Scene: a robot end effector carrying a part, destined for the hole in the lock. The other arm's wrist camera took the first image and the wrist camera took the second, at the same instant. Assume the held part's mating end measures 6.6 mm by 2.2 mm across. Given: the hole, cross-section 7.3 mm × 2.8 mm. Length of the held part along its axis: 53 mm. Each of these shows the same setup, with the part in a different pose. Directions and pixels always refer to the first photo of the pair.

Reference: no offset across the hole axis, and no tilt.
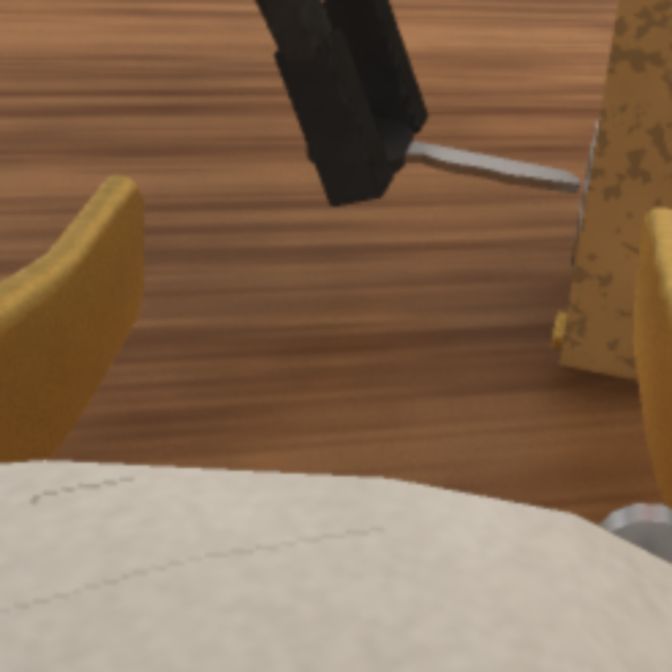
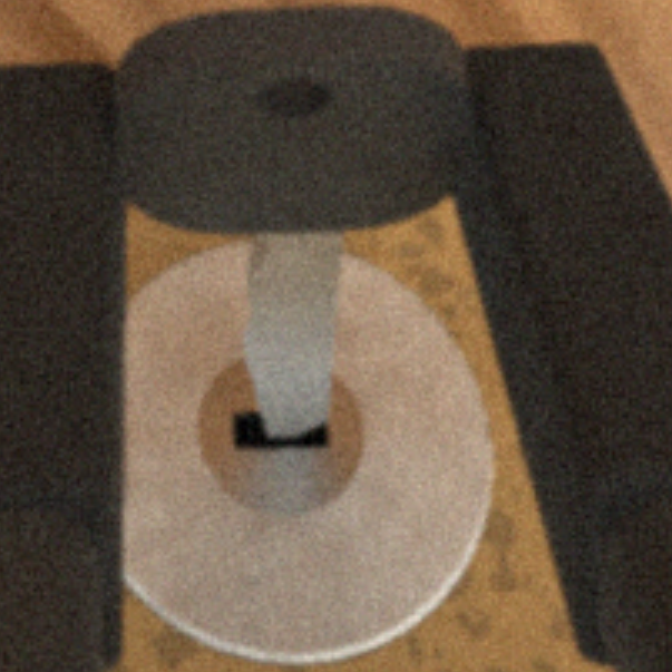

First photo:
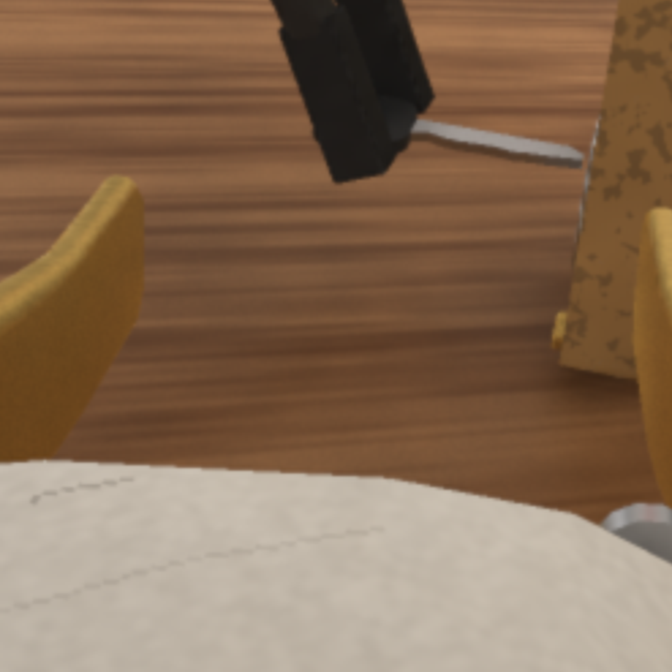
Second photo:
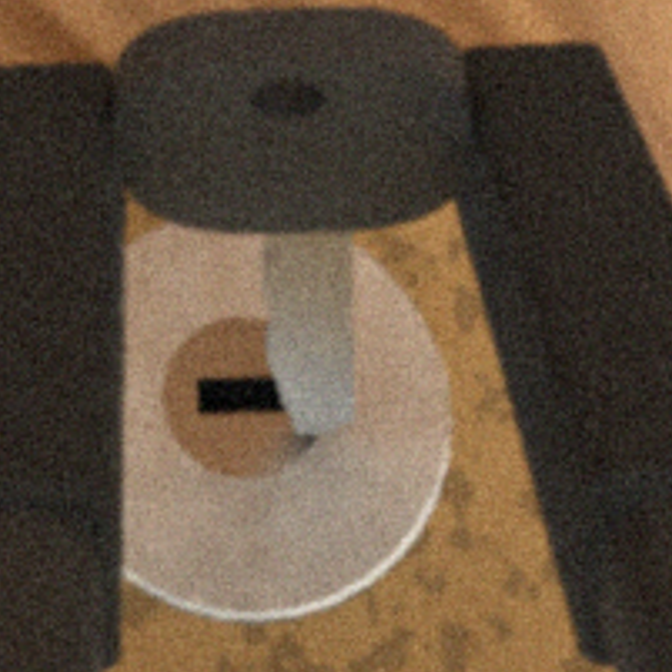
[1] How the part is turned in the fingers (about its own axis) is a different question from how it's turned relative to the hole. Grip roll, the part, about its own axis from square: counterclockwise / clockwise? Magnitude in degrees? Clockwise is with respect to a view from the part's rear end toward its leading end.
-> clockwise, 2 deg

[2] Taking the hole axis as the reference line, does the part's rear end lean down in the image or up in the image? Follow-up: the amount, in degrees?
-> down, 1 deg

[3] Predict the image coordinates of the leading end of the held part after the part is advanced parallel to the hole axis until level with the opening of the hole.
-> [592, 164]

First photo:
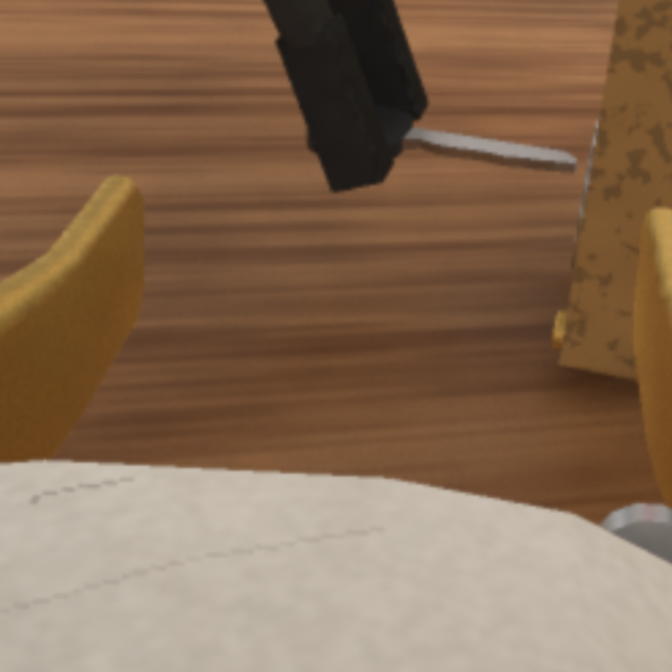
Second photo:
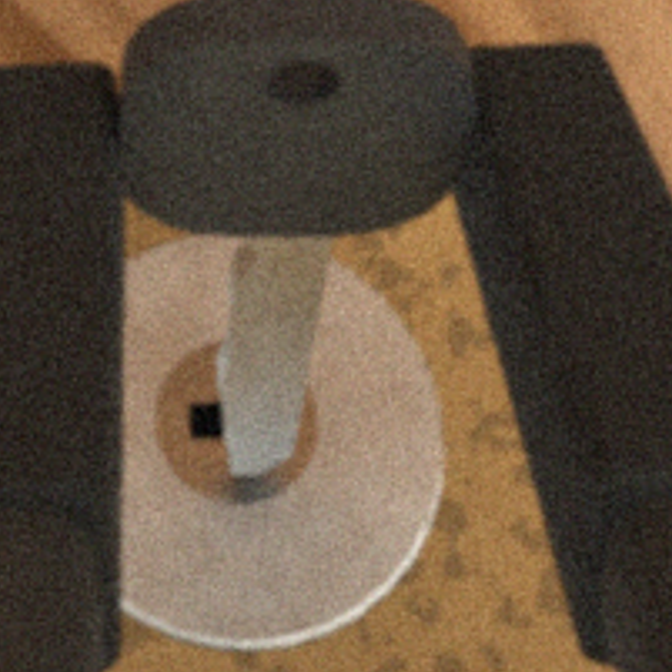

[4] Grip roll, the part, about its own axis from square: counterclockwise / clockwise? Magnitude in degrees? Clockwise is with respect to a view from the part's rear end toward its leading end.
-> 0 deg

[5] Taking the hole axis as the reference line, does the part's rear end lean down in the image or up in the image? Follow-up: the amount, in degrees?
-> down, 2 deg

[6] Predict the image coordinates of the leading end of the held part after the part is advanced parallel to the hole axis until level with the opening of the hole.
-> [590, 169]

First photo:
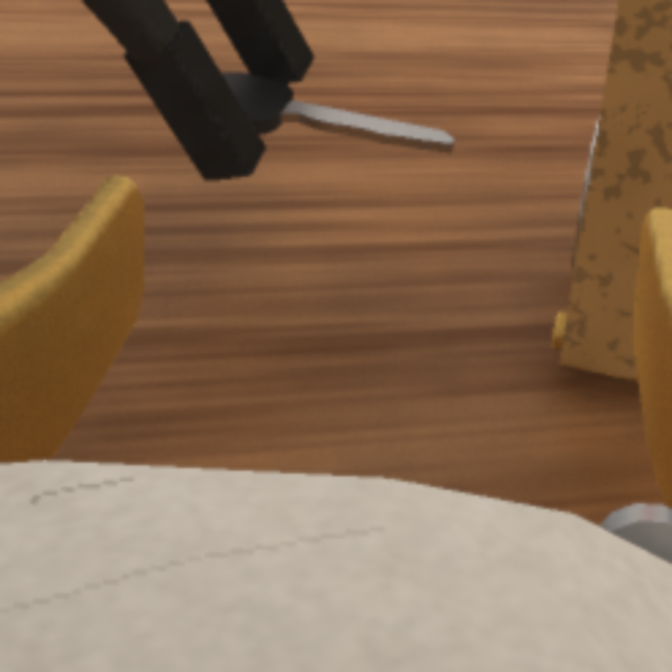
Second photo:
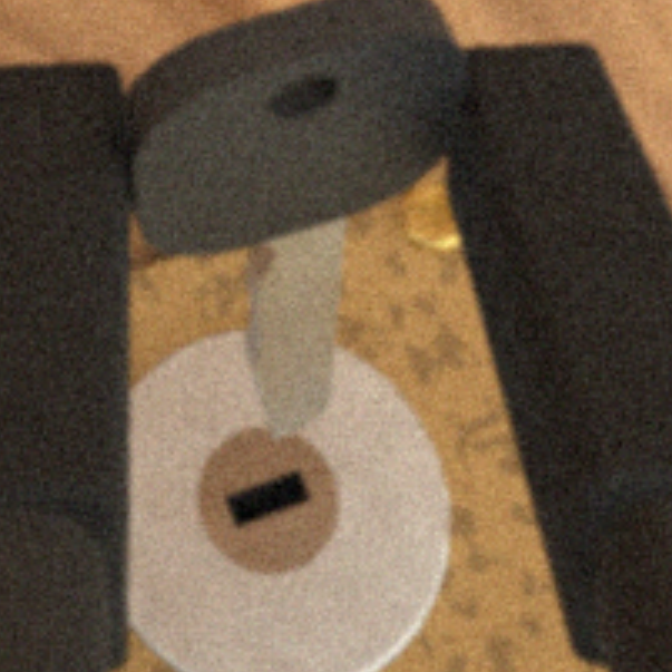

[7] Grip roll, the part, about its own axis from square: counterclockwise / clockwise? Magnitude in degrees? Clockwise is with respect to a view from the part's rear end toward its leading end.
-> counterclockwise, 16 deg

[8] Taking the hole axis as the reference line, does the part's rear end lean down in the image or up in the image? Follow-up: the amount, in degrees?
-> 0 deg

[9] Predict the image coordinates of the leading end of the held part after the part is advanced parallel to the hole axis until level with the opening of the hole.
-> [589, 172]

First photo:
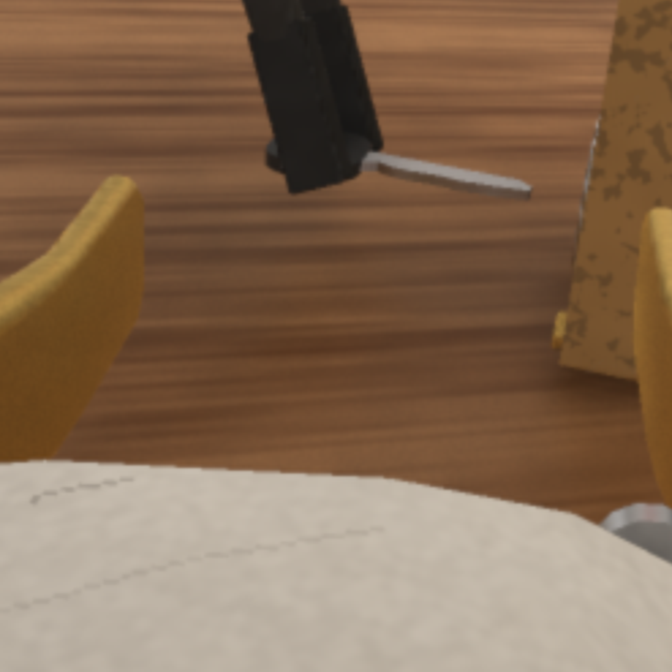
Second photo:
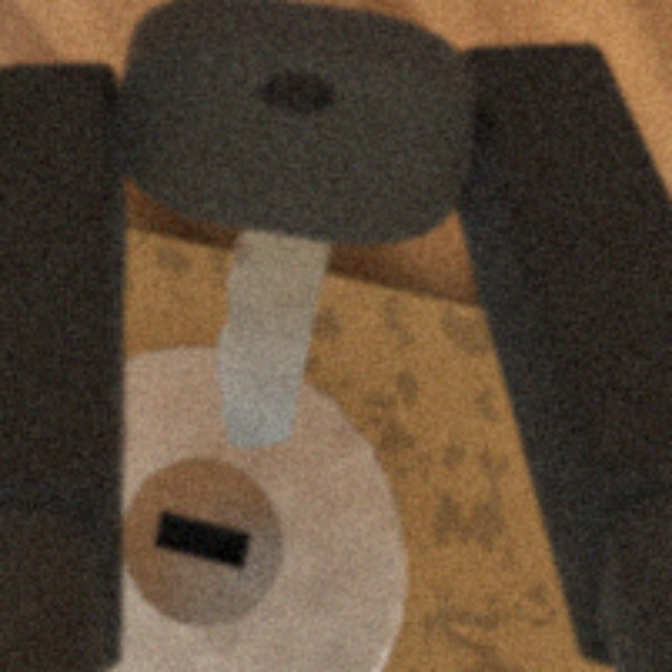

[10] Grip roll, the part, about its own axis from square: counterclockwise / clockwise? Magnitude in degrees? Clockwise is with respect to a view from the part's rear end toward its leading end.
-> clockwise, 10 deg

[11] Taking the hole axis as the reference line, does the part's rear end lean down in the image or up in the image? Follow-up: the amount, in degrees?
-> 0 deg

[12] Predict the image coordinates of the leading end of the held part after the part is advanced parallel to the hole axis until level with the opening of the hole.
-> [585, 204]
